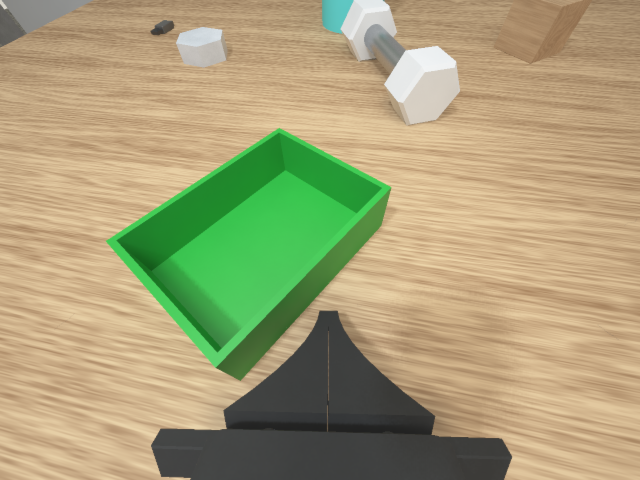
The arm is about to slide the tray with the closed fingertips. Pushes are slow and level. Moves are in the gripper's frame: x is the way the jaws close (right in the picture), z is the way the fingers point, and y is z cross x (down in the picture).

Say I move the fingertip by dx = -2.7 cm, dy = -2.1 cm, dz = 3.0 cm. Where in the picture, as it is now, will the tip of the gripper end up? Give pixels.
[284, 261]

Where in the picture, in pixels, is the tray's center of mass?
[264, 237]

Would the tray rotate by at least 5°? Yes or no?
No

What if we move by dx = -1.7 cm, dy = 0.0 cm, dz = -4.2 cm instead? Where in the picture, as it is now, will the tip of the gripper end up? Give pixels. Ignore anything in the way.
[284, 389]
